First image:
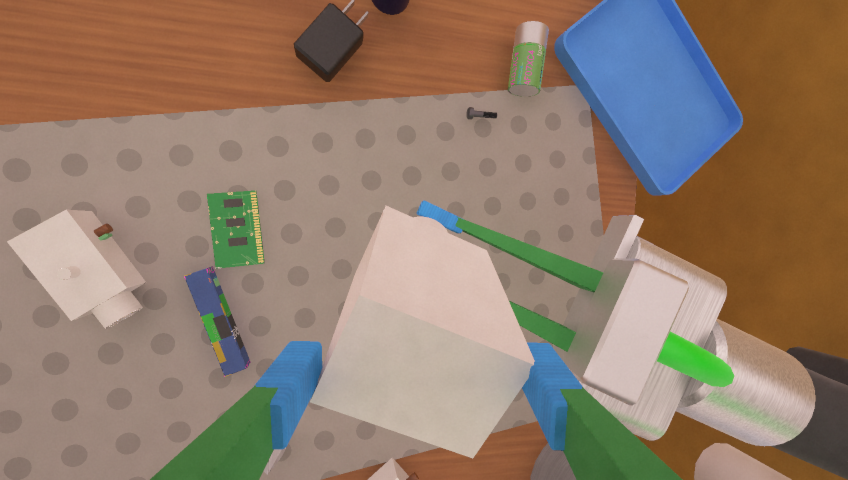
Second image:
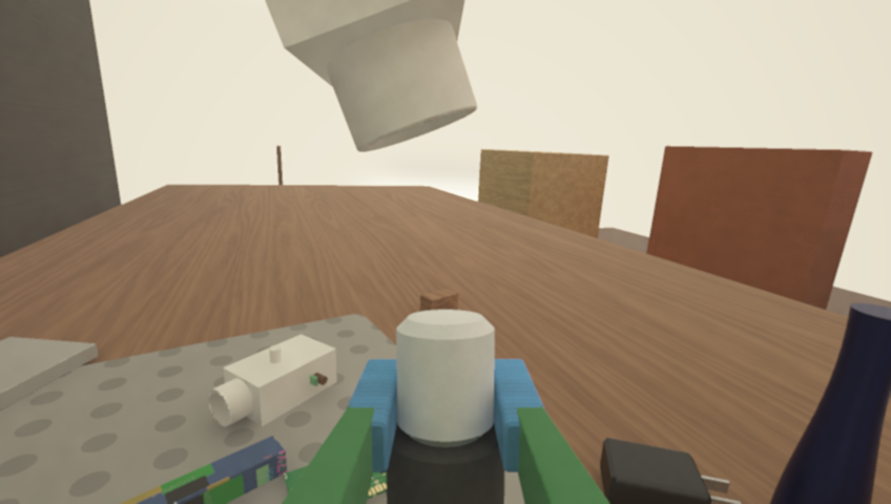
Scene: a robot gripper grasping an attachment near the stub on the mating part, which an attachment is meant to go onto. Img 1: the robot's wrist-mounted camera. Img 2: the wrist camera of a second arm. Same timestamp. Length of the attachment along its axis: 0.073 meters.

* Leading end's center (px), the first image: (420, 246)
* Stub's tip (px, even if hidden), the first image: (426, 237)
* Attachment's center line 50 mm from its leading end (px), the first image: (420, 320)
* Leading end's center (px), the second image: (418, 131)
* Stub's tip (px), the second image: (445, 316)
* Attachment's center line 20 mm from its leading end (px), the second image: (378, 18)
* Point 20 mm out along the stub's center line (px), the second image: (445, 207)
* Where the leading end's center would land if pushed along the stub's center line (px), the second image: (418, 315)
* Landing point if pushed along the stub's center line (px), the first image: (420, 246)

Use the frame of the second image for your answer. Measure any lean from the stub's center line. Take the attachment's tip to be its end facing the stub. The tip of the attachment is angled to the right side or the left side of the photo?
It is angled to the right side.

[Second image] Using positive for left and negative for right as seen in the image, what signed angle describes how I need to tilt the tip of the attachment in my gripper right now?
19.7°

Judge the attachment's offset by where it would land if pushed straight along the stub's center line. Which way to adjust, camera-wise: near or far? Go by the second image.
Near.

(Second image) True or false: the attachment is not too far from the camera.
False

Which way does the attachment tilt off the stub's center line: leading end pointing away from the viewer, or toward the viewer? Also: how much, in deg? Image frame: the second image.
Away, 9.0 degrees

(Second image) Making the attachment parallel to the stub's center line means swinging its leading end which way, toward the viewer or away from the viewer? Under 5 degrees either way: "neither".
Toward

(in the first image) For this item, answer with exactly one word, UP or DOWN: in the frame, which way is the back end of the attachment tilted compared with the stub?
DOWN

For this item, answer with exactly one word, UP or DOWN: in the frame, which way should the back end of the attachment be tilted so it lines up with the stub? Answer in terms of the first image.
UP
